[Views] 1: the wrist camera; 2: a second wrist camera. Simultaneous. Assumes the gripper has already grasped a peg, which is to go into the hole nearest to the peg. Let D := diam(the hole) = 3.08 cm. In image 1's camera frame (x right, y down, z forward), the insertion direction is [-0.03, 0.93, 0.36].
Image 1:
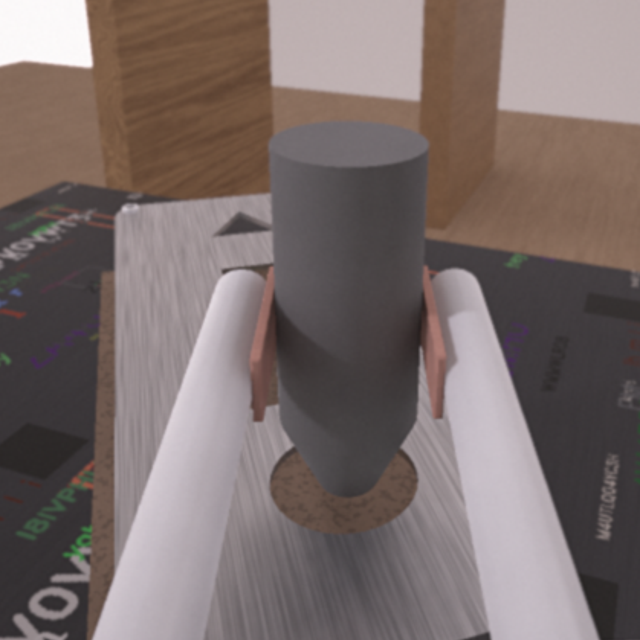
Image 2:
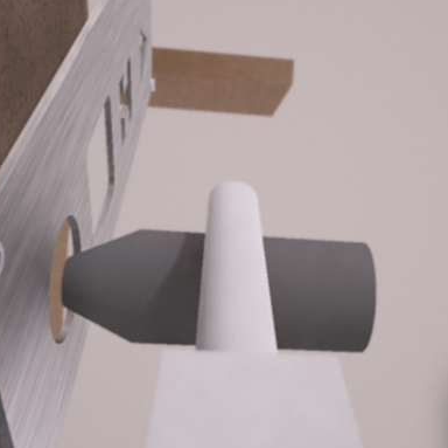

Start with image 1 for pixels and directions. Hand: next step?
It's lined up and straight, so slide it straight in.
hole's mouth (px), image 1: [344, 478]
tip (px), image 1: [348, 476]
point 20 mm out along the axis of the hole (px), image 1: [344, 397]
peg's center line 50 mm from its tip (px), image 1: [349, 259]
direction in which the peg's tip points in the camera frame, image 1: [-0.03, 0.93, 0.36]
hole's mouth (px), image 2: [66, 278]
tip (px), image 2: [67, 281]
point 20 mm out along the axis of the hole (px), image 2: [150, 283]
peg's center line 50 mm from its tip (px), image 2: [272, 292]
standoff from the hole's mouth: 0.2 mm
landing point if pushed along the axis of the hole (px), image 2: [66, 281]
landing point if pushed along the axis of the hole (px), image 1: [348, 477]
